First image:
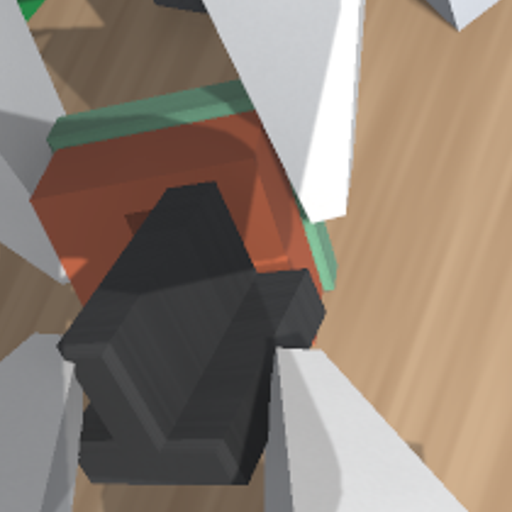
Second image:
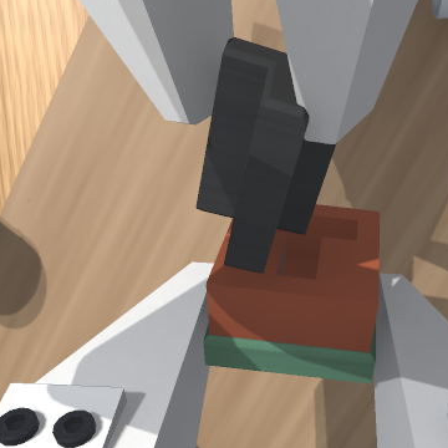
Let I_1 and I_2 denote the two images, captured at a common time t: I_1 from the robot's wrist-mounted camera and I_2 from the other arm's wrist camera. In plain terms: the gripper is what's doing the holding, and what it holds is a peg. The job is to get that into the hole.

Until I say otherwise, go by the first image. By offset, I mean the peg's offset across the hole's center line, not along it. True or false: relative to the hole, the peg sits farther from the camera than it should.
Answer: False

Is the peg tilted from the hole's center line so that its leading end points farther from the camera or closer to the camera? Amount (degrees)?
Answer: 6° closer

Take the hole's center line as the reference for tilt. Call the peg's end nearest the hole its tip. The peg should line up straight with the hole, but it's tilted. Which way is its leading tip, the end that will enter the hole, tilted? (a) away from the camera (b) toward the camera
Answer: b

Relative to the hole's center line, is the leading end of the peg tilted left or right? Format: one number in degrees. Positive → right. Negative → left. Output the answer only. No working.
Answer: 11

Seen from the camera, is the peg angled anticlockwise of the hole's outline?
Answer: Yes

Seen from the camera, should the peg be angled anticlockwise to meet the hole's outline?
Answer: No
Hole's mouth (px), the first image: (177, 275)
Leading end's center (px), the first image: (226, 249)
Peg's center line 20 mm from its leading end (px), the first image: (172, 341)
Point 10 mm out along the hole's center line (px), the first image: (164, 317)
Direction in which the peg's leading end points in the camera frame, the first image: [0.33, -0.66, 0.68]
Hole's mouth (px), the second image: (302, 243)
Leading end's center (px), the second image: (248, 236)
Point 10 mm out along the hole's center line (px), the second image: (305, 205)
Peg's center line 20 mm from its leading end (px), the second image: (270, 154)
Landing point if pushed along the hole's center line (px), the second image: (249, 255)
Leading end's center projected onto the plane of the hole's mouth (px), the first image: (231, 229)

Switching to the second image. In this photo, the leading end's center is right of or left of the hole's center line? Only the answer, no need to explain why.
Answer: Left
